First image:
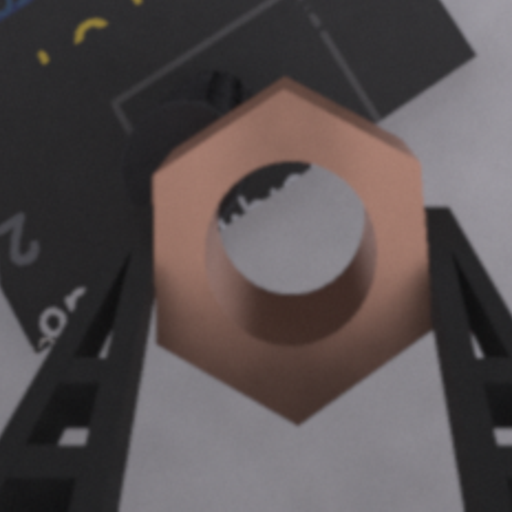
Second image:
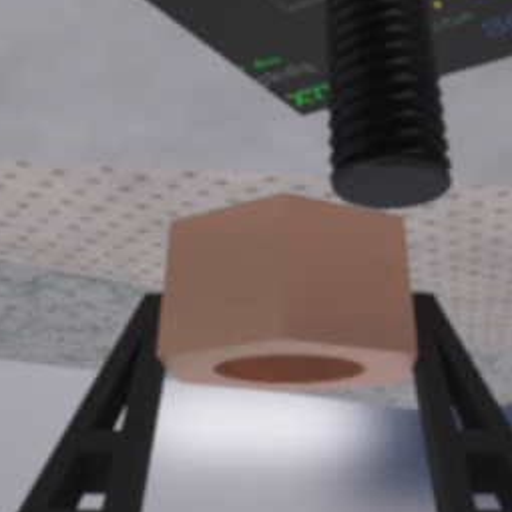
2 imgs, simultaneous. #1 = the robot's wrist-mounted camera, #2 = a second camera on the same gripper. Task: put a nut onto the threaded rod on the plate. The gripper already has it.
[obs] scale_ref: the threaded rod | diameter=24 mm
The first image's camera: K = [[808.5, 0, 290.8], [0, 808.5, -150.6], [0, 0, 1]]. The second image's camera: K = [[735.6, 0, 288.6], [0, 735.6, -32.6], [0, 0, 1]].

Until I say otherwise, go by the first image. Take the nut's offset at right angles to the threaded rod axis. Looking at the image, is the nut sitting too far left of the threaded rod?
No
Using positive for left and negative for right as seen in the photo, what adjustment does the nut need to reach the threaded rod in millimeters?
+19.5 mm
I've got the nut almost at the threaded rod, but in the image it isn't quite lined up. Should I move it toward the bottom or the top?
top
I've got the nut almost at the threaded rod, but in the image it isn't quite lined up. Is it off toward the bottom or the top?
bottom
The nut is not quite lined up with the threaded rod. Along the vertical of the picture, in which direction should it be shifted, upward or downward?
Upward
